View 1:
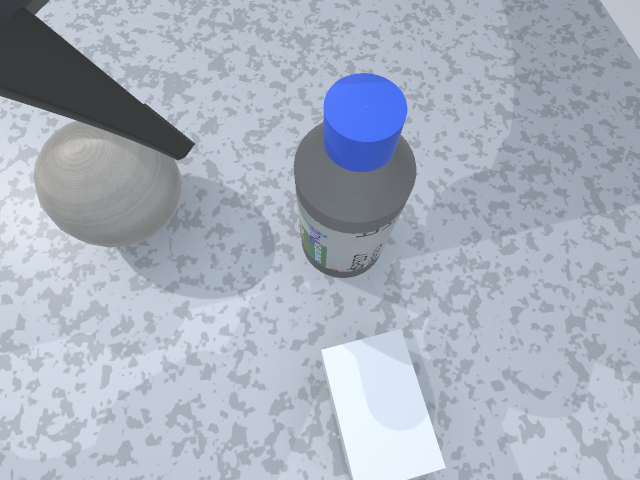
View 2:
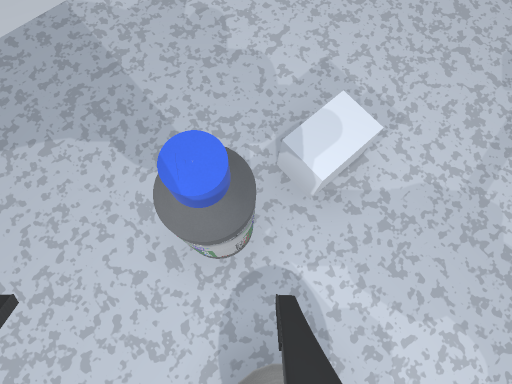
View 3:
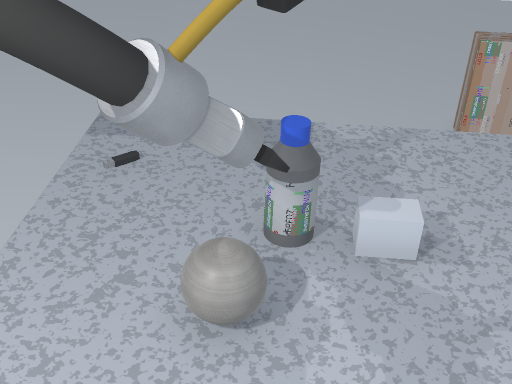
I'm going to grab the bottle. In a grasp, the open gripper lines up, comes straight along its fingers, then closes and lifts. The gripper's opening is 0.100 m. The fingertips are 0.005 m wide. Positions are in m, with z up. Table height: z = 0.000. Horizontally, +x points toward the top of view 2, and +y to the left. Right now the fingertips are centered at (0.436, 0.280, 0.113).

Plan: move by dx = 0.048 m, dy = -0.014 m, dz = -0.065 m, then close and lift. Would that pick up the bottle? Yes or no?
Yes

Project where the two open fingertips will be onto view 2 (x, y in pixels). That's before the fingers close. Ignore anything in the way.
(126, 213) and (287, 214)
